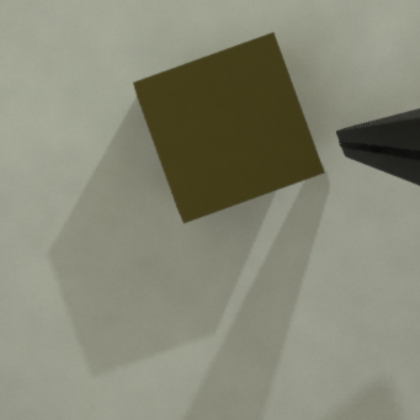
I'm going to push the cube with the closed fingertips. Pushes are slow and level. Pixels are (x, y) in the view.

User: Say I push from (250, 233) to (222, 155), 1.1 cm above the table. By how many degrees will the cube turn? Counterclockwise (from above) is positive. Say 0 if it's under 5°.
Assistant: 0
